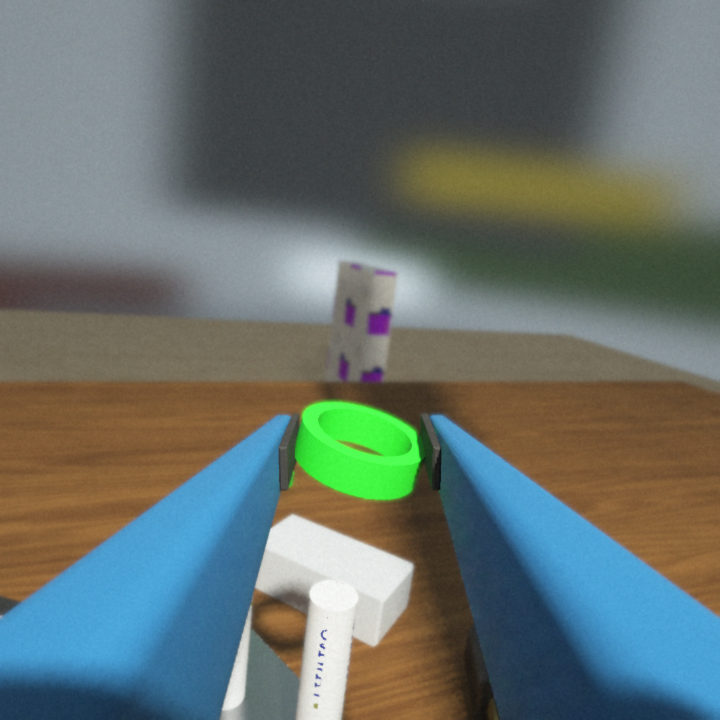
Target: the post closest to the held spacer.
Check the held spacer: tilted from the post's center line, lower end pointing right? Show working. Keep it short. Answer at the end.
Lower end at (354, 463)
10 mm back along its center line: (367, 424)
If it were straight, that would be at (360, 422)
The difference has a component of 7.4 px right
At about 4.5 px/mm, that's 7.4 / 4.5 = 1.6 mm
Its back end leans asin(1.6 / 10) = 9° that way, so its lower end points left
Final answer: No

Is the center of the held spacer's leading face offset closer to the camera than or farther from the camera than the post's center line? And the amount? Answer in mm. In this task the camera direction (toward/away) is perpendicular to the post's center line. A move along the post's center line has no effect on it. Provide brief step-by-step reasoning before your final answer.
Lower end at (354, 463), post at (333, 595)
Gap along the axis ≈ 29.3 mm
Pushed straight on, it lands at (340, 577)
Its miss has a component of 18.3 px farther from the camera
Scale that way ≈ 2.65 px/mm
Offset = 18.3 / 2.65 = 6.9 mm
Final answer: Farther, 6.9 mm

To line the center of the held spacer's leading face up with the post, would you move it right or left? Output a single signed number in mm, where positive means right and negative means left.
-0.9

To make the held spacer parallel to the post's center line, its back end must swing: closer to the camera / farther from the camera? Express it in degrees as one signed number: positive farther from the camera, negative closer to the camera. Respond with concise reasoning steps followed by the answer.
If it were straight, the held spacer would be seen about 66° from end-on
It's seen about 63° from end-on
Its back end leans 66 - 63 = 3° closer to the camera, so its lower end points farther from the camera
Final answer: 3
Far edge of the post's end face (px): (335, 580)
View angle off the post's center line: 54 deg
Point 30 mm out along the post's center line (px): (349, 473)
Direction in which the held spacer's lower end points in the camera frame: [-0.28, 0.92, 0.29]
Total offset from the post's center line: 7.0 mm
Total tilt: 10 deg
